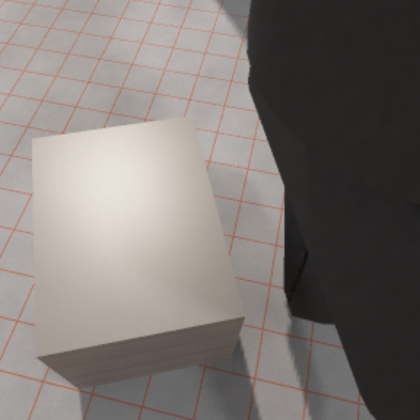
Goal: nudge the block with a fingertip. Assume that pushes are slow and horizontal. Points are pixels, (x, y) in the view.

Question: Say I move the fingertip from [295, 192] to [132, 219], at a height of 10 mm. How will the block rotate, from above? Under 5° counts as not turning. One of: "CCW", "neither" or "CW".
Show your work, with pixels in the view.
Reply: In the view, it goes mostly left.
The center of mass is at [135, 252]. Projected to the push's height, it's at [139, 270].
The push's line passes above the center of mass.
Pushing left, above the center of mass, turns it counterclockwise.
Answer: CCW
